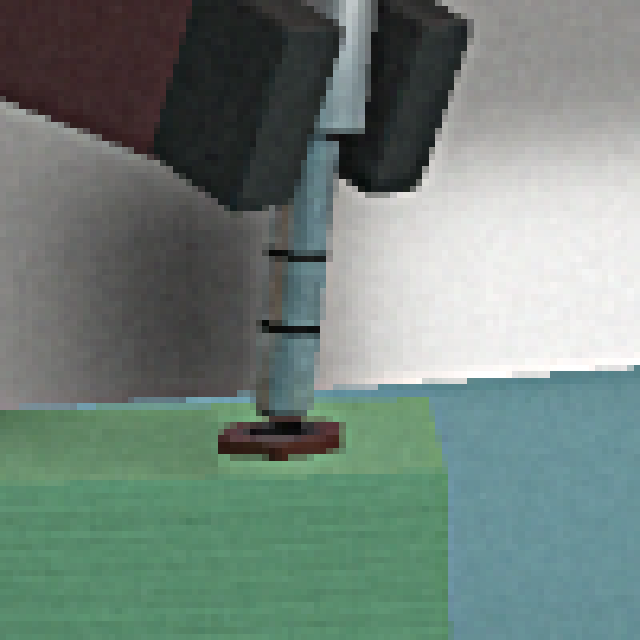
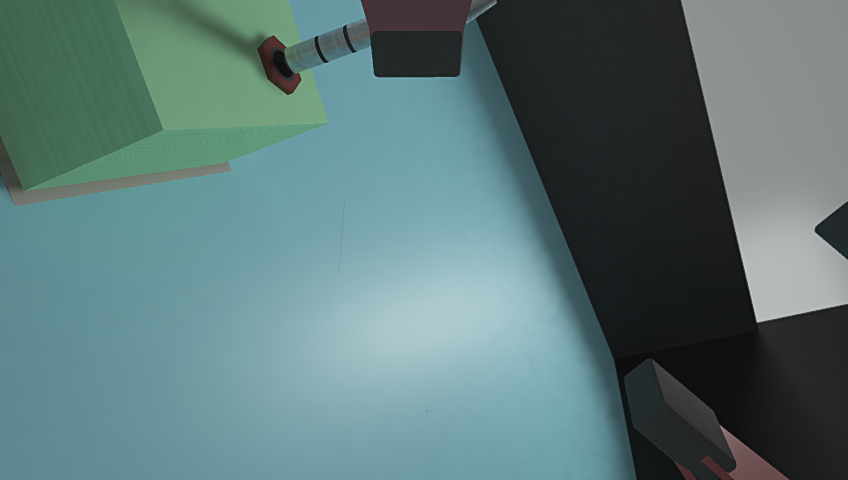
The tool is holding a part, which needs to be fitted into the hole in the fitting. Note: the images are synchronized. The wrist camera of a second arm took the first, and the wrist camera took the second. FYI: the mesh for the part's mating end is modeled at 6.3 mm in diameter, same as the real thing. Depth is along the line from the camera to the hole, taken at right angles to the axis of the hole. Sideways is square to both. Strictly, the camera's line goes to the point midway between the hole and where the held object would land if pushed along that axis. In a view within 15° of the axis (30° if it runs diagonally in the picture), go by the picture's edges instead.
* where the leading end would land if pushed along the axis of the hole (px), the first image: (281,430)
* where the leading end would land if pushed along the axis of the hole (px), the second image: (283,64)
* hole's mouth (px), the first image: (281,430)

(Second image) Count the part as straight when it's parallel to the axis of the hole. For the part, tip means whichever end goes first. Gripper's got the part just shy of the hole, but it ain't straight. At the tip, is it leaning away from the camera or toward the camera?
Toward
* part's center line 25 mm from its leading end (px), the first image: (305,175)
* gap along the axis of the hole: 1.6 mm
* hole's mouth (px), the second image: (283,64)
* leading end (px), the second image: (288,61)
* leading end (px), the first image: (280,415)
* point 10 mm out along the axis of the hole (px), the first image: (277,334)
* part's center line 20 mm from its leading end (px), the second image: (362,34)

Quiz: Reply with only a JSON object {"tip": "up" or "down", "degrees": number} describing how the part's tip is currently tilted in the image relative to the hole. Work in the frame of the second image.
{"tip": "up", "degrees": 3}
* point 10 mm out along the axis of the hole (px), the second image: (316,49)

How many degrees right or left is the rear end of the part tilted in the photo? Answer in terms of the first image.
8° right.
